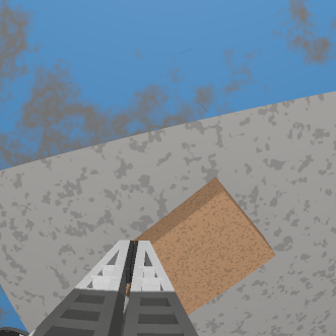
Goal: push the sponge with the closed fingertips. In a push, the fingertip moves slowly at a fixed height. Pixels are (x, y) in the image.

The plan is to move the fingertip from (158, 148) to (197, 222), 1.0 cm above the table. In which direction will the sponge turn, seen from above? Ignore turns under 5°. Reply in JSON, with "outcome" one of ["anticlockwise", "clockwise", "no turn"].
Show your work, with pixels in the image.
In the image, it goes mostly down.
The center of mass is at (190, 257).
The push's line passes right of the center of mass.
Pushing down, right of the center of mass, turns it clockwise.
Answer: {"outcome": "clockwise"}
